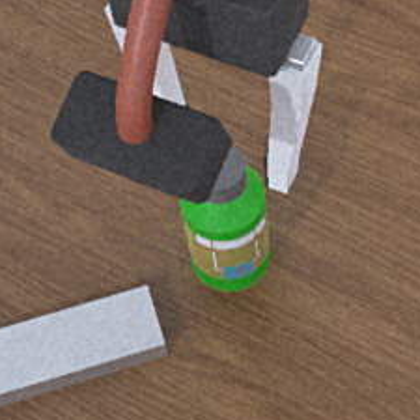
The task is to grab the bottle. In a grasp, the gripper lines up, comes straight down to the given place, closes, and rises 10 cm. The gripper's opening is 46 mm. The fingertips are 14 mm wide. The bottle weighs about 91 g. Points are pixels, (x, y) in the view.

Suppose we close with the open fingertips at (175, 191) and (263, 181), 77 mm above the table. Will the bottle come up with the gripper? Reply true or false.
true
